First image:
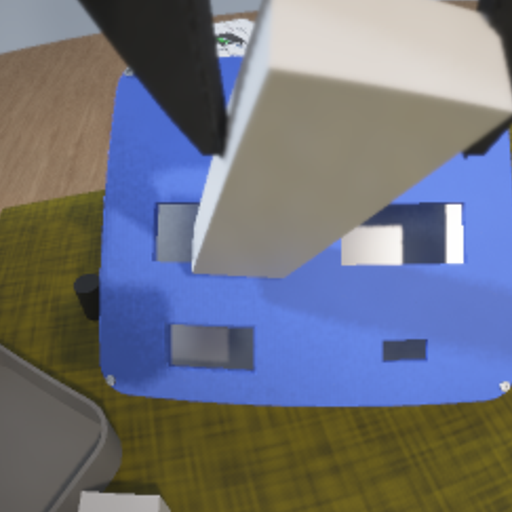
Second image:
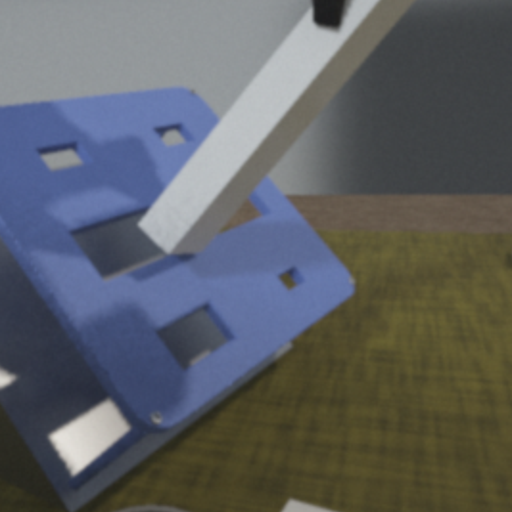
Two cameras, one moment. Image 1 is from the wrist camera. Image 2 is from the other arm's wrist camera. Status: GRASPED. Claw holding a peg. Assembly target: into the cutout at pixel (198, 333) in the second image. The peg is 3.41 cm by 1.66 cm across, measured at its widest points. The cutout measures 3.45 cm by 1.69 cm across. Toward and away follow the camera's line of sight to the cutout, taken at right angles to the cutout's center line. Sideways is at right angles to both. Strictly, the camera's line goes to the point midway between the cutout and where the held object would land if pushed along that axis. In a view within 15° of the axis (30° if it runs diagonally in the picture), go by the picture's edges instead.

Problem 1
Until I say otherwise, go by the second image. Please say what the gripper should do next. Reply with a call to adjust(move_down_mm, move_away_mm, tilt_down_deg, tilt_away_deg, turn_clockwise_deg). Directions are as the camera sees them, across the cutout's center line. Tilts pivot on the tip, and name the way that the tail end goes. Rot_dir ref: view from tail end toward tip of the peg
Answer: adjust(32.9, -20.0, 5, -21, 0)
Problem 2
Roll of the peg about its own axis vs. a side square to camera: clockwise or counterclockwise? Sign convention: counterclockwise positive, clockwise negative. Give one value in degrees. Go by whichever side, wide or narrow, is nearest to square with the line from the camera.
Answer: -18
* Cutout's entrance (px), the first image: (209, 348)
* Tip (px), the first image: (238, 253)
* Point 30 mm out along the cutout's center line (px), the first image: (186, 358)
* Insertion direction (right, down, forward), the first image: [0.00, 0.19, 0.98]
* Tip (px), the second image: (171, 239)
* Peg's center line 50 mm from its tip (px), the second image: (253, 139)
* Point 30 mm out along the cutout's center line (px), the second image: (247, 289)
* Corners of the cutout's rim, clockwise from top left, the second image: (156, 330), (210, 301), (236, 336), (185, 369)
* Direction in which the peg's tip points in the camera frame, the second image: [-0.60, 0.75, 0.28]
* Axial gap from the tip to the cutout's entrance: 7.1 mm
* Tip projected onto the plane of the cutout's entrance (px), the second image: (161, 249)
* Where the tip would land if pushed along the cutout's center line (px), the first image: (242, 255)
